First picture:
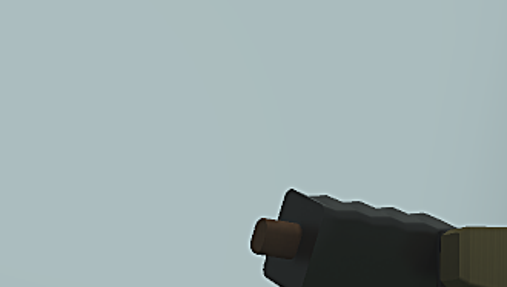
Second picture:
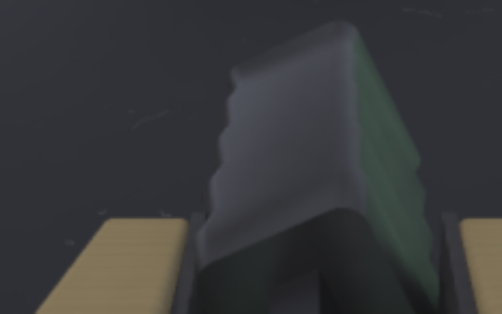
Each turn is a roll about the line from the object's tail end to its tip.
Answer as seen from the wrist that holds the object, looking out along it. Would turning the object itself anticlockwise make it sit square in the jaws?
no
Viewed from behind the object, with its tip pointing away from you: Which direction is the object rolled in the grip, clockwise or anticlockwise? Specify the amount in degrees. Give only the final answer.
25.6° anticlockwise
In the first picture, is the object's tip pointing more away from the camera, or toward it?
toward
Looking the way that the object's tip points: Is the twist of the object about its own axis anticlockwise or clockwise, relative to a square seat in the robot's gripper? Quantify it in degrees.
25.6° anticlockwise
